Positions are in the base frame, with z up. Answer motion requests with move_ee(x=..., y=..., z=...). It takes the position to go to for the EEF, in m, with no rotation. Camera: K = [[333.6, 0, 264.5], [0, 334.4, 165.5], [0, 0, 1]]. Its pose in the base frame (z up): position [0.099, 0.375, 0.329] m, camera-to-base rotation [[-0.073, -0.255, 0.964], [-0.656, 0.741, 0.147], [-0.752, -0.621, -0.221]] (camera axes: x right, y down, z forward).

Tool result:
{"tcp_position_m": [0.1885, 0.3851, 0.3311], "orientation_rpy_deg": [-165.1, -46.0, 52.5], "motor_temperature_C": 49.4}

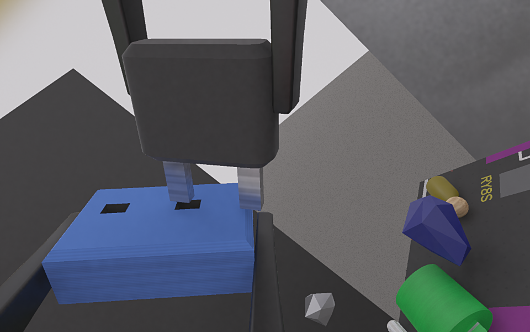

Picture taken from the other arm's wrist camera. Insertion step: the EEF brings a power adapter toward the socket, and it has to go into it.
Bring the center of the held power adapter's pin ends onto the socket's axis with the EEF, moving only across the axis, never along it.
move_ee(x=0.1912, y=0.3984, z=0.3459)
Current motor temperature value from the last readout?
49.4 C
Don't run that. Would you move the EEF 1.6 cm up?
move_ee(x=0.1885, y=0.3851, z=0.3471)
